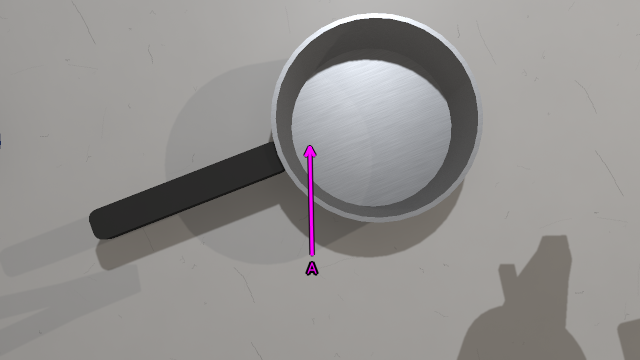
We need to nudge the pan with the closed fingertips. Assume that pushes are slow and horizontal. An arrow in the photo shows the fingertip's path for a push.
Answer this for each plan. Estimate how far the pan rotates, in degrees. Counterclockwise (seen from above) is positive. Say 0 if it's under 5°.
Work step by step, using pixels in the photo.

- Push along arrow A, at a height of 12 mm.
Center of mass: (359, 128)
Path: (312, 254) to (309, 147)
Looking along the push, its line passes 38 mm left of the center of mass.
Pushing on the left turns it clockwise.
Answer: -26
